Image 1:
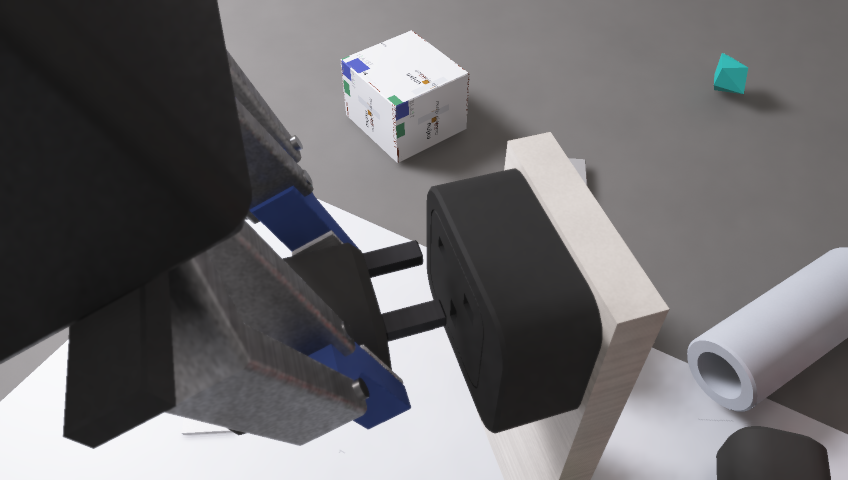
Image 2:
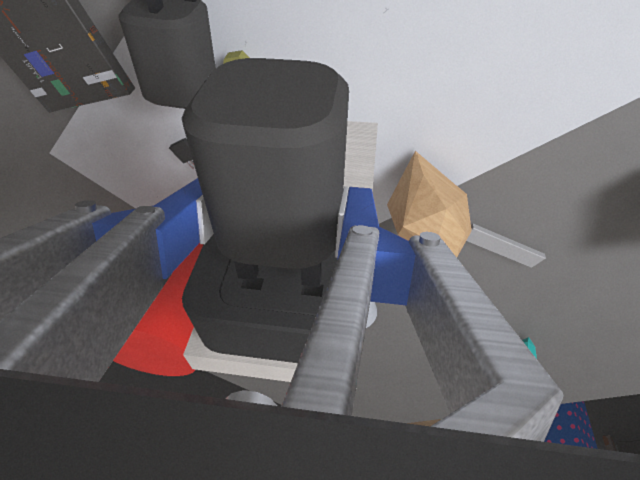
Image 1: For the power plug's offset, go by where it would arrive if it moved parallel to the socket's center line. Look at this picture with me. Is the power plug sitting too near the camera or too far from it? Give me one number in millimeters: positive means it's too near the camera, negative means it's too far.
+1.2 mm
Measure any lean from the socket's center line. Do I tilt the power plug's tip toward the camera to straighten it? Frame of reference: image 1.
No.
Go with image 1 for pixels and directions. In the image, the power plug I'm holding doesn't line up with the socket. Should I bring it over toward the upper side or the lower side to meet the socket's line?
lower
